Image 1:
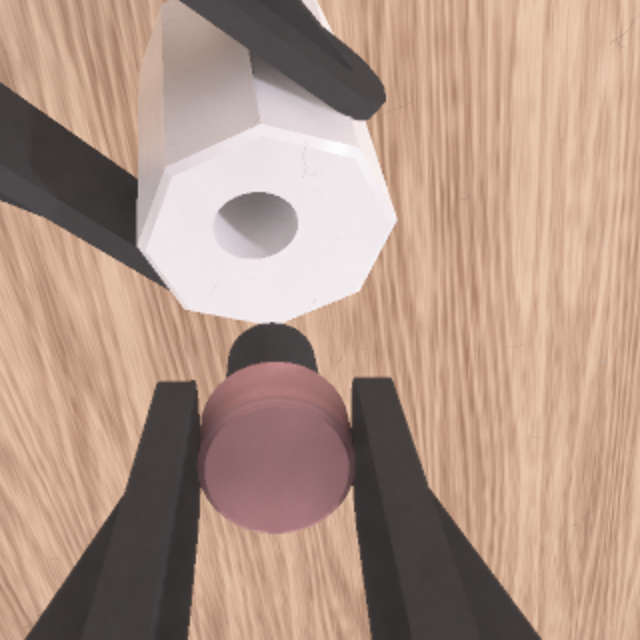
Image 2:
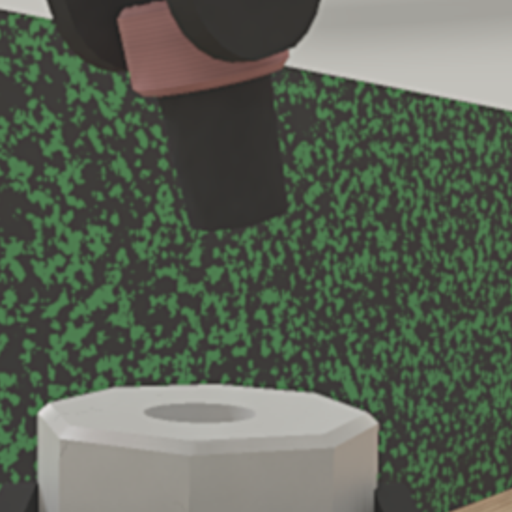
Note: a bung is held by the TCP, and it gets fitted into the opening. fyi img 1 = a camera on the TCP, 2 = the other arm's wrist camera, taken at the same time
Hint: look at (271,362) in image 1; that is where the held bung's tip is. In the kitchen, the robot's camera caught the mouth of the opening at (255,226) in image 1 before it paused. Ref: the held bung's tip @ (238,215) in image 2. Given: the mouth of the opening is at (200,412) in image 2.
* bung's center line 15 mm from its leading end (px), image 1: (274,412)
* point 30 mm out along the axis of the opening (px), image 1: (273,353)
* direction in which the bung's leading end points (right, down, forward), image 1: [-0.02, -0.29, 0.96]
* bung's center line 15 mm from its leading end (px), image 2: (217,105)
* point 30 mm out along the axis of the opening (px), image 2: (203,183)
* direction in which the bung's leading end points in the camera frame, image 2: [0.20, 0.94, 0.29]
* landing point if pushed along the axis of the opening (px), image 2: (235,407)
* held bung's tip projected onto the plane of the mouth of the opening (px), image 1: (256,253)

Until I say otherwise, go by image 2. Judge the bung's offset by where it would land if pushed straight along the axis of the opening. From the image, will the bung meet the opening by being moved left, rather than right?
Yes

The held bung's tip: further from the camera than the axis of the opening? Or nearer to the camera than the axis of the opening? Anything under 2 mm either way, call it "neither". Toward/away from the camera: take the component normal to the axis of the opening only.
further

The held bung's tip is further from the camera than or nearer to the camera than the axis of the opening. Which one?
further

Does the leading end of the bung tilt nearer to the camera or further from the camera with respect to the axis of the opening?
further

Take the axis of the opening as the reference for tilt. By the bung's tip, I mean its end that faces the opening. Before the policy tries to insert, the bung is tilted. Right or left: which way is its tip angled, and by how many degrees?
Right, 12 degrees
